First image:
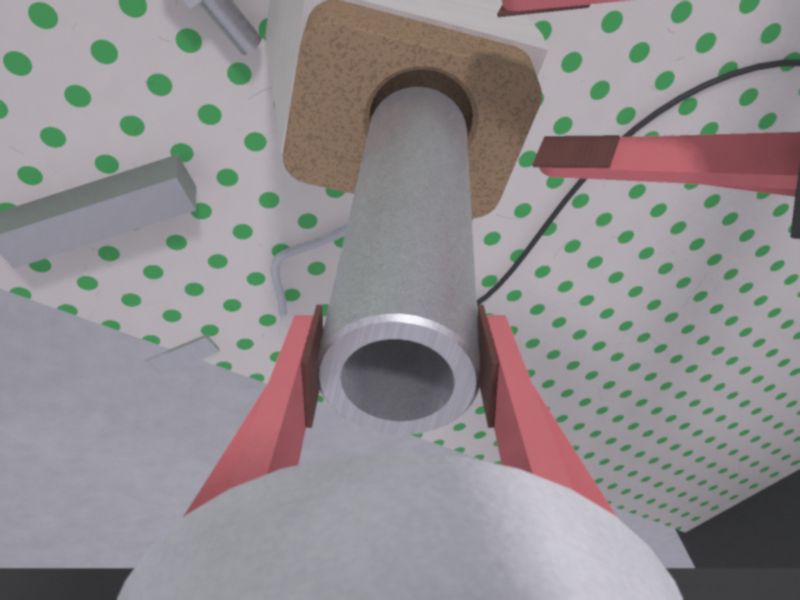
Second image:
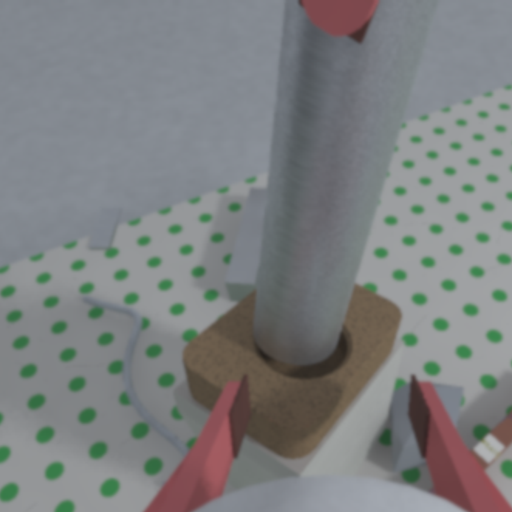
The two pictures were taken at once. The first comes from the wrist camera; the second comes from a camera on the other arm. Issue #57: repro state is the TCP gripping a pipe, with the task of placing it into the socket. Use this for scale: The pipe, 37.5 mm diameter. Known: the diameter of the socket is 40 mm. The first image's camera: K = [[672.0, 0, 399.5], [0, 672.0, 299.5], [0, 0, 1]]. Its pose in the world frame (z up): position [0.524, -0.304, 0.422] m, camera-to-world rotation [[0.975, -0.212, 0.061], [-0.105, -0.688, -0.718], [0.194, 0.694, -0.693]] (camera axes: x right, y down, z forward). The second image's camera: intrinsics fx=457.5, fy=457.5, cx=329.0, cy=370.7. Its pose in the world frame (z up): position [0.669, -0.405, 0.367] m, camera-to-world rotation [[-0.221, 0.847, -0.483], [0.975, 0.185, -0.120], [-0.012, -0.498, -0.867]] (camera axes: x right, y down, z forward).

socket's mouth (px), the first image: (420, 122)
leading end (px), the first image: (417, 135)
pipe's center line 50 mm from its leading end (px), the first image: (412, 198)
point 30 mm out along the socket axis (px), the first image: (422, 162)
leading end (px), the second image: (295, 333)
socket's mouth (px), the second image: (303, 340)
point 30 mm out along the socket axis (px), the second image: (308, 288)
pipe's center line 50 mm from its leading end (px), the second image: (315, 235)
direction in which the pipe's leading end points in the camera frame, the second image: [-0.19, 0.64, 0.74]
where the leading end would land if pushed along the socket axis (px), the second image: (295, 336)
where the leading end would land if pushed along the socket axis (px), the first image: (417, 132)
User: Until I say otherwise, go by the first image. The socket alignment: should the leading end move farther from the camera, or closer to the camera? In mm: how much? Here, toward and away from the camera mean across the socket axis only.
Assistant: closer, 4.2 mm
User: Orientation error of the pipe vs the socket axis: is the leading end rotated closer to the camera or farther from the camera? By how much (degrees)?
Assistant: farther, 5°
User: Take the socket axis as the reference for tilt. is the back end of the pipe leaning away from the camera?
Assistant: no
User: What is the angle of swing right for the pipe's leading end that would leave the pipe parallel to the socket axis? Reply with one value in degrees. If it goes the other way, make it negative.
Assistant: -3
